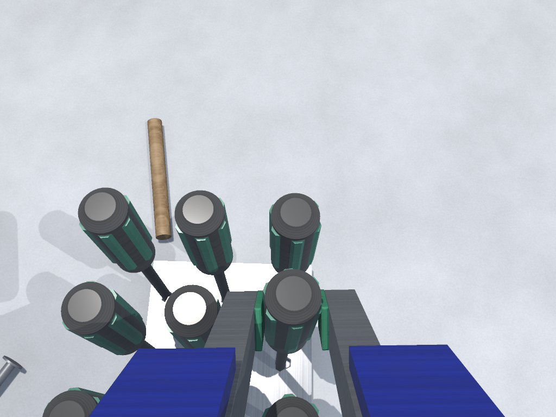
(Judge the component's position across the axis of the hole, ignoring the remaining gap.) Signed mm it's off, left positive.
2.6 mm

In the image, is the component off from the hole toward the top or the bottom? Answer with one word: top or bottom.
bottom

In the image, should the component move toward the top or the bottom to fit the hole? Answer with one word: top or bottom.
top

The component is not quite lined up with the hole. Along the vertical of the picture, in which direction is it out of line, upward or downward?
Downward

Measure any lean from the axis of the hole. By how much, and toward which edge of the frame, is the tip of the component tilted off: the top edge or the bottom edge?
2.2° toward the bottom edge

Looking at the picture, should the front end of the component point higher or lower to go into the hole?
higher

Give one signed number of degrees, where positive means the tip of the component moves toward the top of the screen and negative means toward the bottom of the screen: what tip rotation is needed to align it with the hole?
2.2
